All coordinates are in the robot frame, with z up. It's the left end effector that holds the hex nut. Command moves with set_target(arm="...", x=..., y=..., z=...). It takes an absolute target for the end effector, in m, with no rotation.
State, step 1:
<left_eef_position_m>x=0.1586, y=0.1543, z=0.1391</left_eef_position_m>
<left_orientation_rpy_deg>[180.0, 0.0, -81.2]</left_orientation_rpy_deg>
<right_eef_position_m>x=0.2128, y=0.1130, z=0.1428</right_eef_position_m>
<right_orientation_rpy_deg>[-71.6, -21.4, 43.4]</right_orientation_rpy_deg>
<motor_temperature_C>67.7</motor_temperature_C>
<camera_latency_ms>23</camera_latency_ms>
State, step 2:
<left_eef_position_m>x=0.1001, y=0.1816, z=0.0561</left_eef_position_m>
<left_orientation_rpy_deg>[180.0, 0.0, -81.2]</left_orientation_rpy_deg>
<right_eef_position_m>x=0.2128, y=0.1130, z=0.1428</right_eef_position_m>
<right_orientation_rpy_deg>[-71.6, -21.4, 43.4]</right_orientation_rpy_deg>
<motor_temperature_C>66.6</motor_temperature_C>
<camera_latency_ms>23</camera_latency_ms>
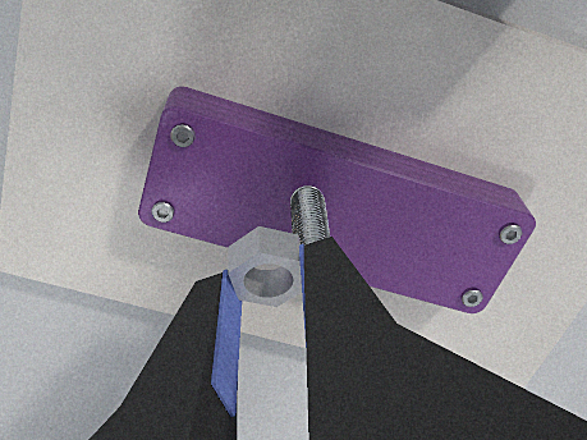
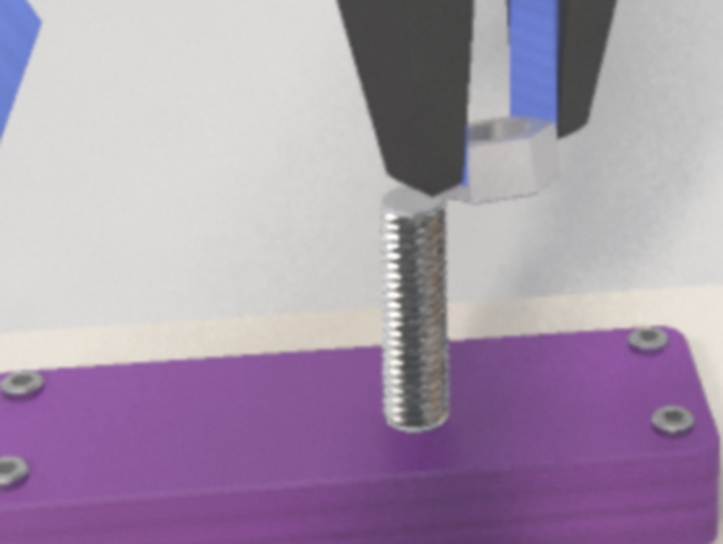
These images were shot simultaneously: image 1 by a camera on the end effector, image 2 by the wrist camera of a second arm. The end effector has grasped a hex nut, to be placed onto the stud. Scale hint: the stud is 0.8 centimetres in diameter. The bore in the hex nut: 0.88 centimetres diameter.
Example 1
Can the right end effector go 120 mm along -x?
set_target(arm="right", x=0.0928, y=0.1130, z=0.1428)
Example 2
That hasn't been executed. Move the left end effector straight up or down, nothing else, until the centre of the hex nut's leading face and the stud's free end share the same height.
set_target(arm="left", x=0.1001, y=0.1816, z=0.0543)
